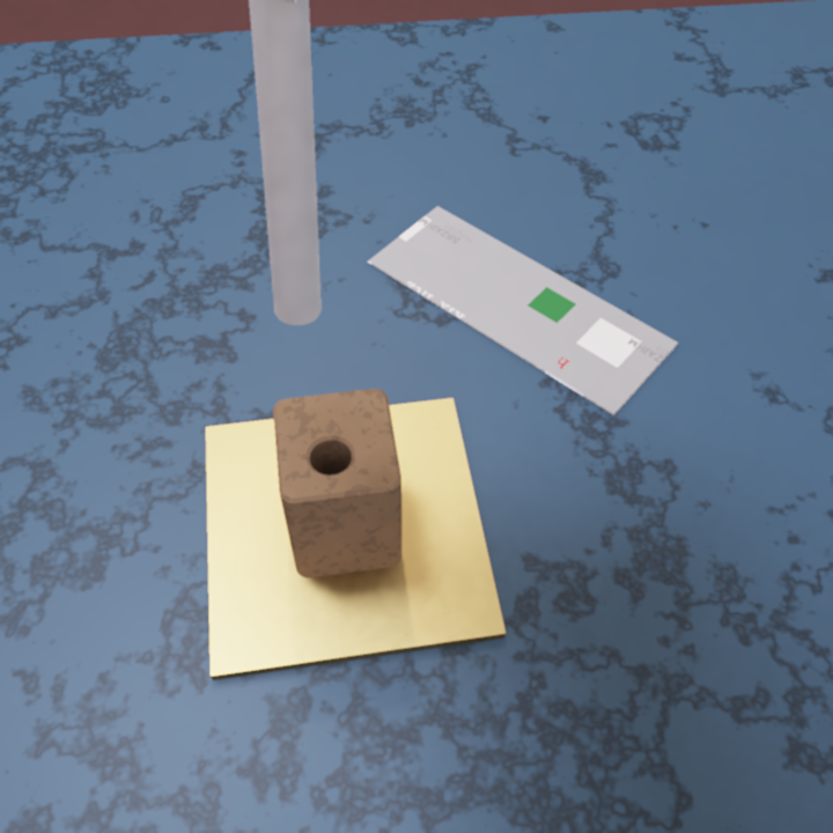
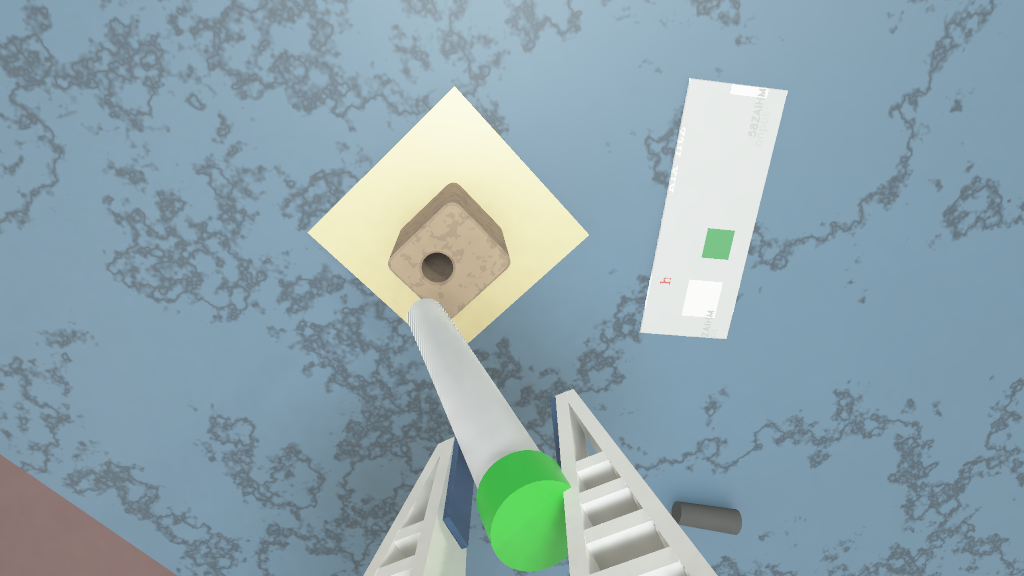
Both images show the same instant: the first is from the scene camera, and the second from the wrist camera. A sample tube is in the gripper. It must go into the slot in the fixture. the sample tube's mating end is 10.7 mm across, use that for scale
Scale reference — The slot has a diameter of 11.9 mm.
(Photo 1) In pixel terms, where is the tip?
[298, 313]
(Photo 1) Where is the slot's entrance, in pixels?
[330, 455]
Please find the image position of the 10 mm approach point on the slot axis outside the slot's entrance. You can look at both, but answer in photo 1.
[328, 435]
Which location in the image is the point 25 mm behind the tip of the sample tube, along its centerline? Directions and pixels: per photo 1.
[292, 215]
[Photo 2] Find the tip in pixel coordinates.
[425, 315]
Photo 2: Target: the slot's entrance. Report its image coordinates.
[437, 268]
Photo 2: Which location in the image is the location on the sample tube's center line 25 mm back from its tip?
[440, 342]
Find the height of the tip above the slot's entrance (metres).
0.057 m
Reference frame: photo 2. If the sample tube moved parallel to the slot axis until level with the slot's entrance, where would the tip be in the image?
[433, 259]
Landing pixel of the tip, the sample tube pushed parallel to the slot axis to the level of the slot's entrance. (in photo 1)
[317, 452]
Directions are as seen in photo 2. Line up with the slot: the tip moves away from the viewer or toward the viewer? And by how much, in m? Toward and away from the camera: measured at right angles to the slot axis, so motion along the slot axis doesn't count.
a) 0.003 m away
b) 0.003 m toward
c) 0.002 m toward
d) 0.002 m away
a
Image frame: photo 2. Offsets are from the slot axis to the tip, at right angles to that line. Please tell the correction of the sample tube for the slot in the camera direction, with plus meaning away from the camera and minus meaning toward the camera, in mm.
+3 mm
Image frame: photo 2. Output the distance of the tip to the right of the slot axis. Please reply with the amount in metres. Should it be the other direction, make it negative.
-0.002
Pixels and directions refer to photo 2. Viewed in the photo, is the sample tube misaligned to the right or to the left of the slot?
Left
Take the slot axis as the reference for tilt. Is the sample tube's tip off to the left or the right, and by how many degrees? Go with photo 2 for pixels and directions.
The left, 10°
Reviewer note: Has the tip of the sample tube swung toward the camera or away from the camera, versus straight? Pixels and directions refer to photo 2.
The tip has swung 8° away from the camera.
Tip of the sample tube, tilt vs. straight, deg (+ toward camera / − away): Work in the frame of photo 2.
-8°
